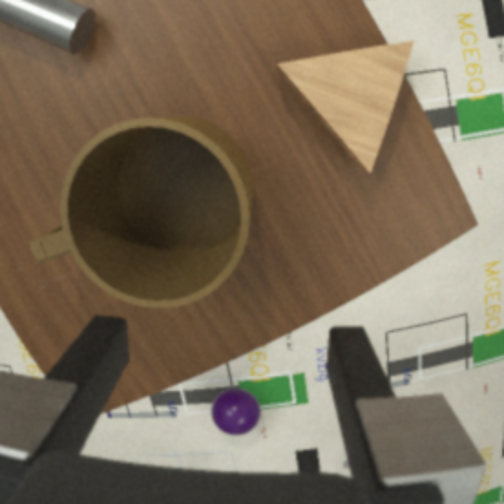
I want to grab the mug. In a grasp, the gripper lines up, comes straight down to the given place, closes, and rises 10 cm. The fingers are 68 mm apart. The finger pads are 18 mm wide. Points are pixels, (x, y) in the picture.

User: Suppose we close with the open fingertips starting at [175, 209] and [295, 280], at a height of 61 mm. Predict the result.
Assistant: It's held firmly, and lifts cleanly.
